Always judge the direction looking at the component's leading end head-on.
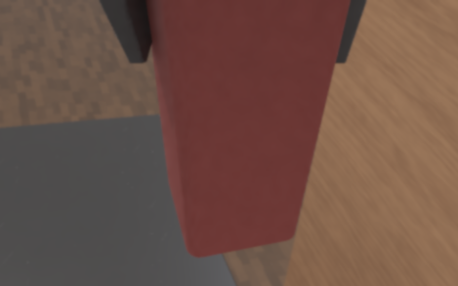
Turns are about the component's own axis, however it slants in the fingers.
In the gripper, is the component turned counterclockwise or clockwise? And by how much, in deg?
17.0° clockwise
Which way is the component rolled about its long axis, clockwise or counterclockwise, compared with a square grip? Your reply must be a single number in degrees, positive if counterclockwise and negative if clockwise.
-17.0
